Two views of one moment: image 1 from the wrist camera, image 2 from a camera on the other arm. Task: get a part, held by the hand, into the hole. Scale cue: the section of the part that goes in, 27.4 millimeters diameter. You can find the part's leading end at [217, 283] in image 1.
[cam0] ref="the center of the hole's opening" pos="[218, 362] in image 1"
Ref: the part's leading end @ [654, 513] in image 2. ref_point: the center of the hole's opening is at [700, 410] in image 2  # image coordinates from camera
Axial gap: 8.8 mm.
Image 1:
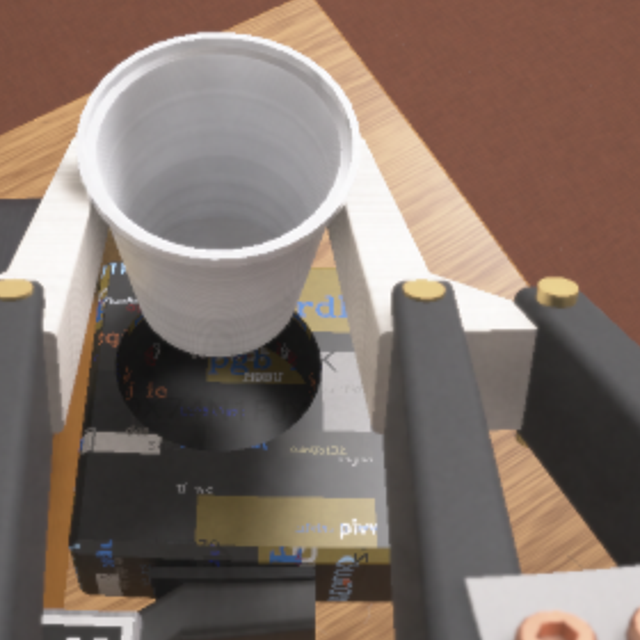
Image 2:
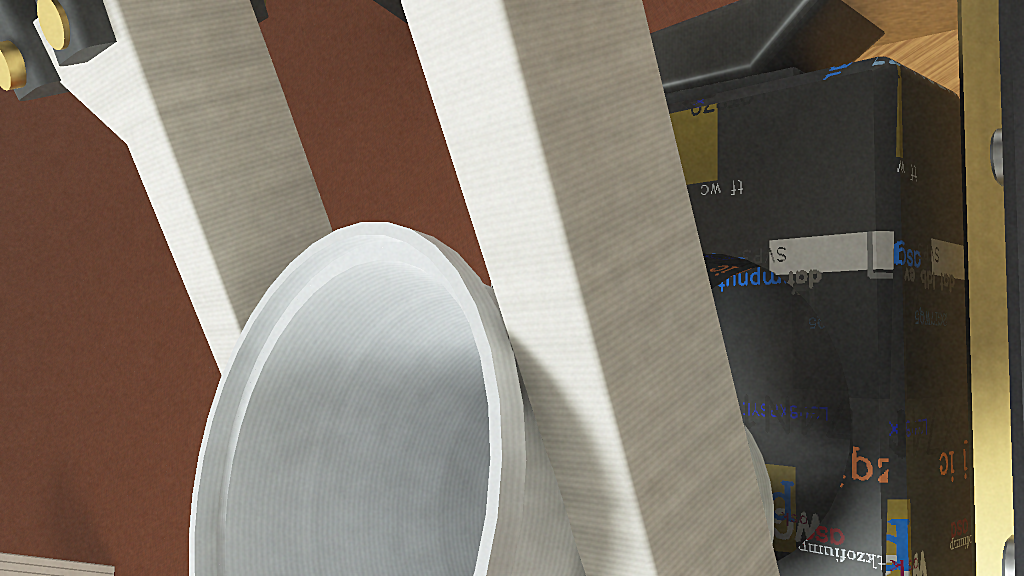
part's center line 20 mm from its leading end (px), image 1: [218, 217]
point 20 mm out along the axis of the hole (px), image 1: [218, 287]
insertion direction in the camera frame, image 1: [-0.01, 0.71, 0.71]
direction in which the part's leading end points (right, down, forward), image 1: [-0.01, 0.58, 0.81]
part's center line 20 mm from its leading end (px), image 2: [513, 499]
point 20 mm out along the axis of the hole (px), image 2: [577, 418]
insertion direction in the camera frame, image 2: [0.72, 0.06, 0.69]
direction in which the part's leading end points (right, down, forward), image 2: [0.71, 0.23, 0.66]
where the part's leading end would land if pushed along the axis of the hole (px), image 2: [704, 504]
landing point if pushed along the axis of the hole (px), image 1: [217, 315]

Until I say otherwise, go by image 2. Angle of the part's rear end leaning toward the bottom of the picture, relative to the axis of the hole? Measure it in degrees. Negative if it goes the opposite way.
-10

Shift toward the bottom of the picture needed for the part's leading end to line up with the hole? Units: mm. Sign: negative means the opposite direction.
-9.9
